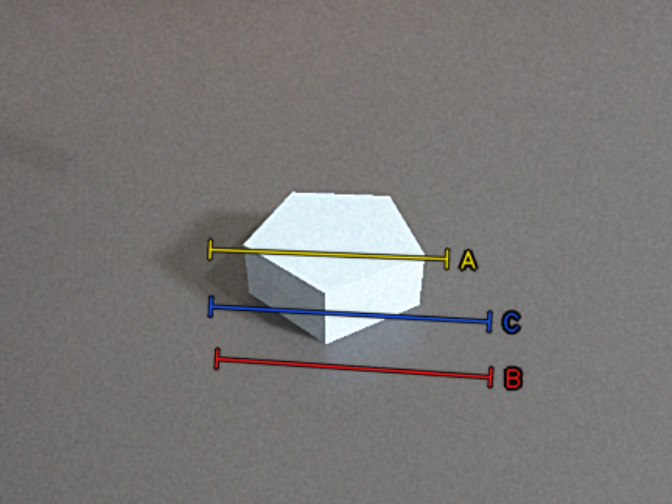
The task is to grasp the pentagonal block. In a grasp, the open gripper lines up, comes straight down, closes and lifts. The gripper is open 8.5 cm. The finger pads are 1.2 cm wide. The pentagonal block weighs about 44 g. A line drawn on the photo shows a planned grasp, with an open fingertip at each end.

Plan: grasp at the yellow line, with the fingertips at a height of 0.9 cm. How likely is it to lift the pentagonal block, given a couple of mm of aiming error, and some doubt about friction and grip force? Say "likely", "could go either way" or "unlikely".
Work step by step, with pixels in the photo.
Open fingertips: [210, 249] and [447, 259]
Way in: clear.
The fingers overlap it by 1.2 cm from their tips.
Width at the pads: 5.4 cm
Once gripped, the pads press on it about 20° from head-on.
Weight: about 44 g
Center of mass: [334, 257], 0.3 cm horizontally from the middle of where it's gripped
The pads can hold that.
Answer: likely
